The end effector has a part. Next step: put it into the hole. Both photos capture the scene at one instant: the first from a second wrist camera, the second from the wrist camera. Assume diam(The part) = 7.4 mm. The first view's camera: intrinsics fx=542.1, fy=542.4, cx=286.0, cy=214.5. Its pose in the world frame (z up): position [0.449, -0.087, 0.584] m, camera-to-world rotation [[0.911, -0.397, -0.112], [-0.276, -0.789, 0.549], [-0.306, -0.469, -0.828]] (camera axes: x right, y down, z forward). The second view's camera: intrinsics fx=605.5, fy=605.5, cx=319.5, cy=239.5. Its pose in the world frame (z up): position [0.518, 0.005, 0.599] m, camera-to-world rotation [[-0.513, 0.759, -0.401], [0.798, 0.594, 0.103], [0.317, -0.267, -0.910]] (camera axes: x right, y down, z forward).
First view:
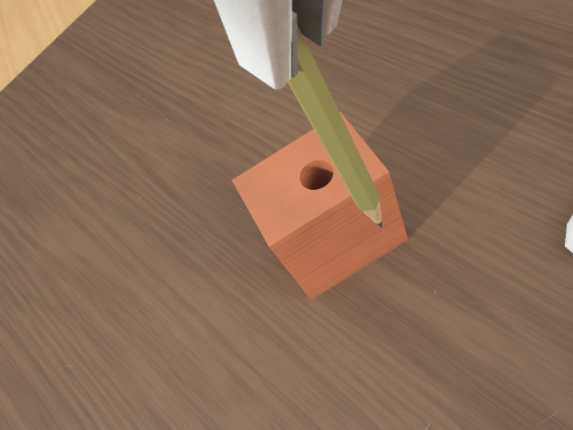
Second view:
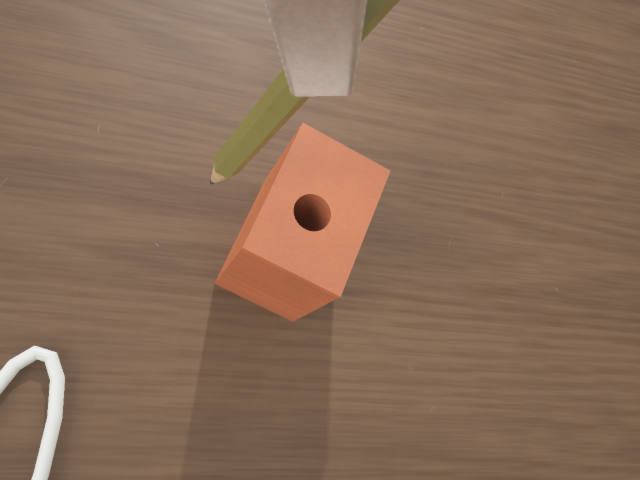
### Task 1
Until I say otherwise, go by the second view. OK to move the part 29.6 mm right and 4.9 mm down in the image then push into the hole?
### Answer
No. Swing the part's back end 8 degrees left, pivoting on its bottom. Then make that move, and guide it straight in.
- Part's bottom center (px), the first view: (381, 226)
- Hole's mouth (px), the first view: (316, 174)
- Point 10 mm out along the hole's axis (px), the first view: (307, 157)
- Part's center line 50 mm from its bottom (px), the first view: (321, 112)
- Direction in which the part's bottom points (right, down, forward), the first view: [0.40, 0.53, 0.75]
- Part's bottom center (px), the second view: (211, 183)
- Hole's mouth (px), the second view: (312, 212)
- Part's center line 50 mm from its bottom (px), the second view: (281, 101)
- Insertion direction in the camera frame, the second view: [-0.32, 0.27, 0.91]
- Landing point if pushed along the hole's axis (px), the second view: (210, 184)
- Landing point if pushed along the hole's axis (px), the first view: (382, 228)
